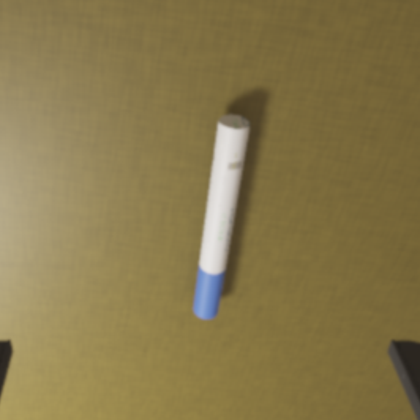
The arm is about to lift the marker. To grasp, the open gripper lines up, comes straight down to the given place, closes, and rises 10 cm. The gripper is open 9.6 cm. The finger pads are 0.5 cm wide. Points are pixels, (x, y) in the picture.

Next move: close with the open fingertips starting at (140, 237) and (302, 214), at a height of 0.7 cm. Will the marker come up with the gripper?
Yes
